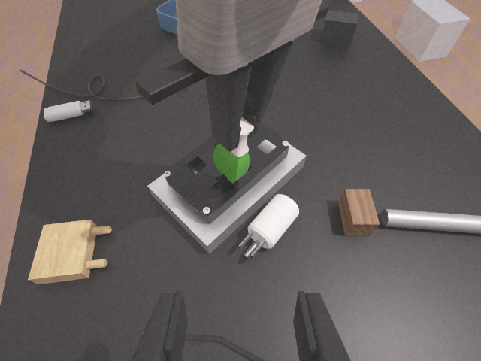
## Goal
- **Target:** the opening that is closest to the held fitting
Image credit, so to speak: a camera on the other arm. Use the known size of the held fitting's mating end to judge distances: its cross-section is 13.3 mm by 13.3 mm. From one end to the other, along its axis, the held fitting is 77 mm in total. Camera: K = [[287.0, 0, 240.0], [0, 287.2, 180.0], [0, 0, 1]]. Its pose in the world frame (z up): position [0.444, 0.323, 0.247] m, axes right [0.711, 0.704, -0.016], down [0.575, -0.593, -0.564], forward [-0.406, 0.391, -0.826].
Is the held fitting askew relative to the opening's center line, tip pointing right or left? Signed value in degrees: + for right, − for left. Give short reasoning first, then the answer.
Tip at (227, 185)
30 mm back along its center line: (230, 165)
If it were straight, that would be at (225, 164)
The difference has a component of 5.3 px right
At about 1.28 px/mm, that's 5.3 / 1.28 = 4.1 mm
Its upper end leans asin(4.1 / 30) = 8° that way, so its tip points left
Answer: -8
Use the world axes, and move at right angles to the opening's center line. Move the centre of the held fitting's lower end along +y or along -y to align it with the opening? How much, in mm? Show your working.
Move right ≈ -6.5 mm, along [0.61, 0.79, 0.00]
Move farther from the camera ≈ 3.0 mm, along [-0.79, 0.61, 0.00]
y: -6.5 × 0.79 + 3.0 × 0.61 = -3.3 mm
Answer: 3.3 mm -y
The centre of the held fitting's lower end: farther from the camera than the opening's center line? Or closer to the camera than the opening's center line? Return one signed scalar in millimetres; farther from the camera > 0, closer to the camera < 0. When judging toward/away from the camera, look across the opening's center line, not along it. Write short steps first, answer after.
Tip at (227, 185), opening at (219, 184)
Gap along the axis ≈ 2.0 mm
Pushed straight in, it lands at (227, 186)
Its miss has a component of 2.9 px closer to the camera
Scale that way ≈ 0.95 px/mm
Offset = 2.9 / 0.95 = 3.1 mm
Answer: -3.1
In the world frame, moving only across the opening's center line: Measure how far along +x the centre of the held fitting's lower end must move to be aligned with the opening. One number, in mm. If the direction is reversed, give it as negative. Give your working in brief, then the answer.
Move right ≈ -6.5 mm, along [0.61, 0.79, 0.00]
Move farther from the camera ≈ 3.0 mm, along [-0.79, 0.61, 0.00]
x: -6.5 × 0.61 + 3.0 × -0.79 = -6.3 mm
Answer: -6.3
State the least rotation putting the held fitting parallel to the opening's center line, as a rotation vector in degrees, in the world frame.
[5, -7, 0]
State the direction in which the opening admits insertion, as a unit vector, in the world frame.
[0.00, 0.00, -1.00]
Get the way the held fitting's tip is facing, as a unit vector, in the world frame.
[-0.12, -0.08, -0.99]
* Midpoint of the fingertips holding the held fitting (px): (234, 135)
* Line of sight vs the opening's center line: 34°
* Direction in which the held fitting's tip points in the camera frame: [-0.13, 0.54, 0.83]
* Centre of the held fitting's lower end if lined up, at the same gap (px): (219, 183)
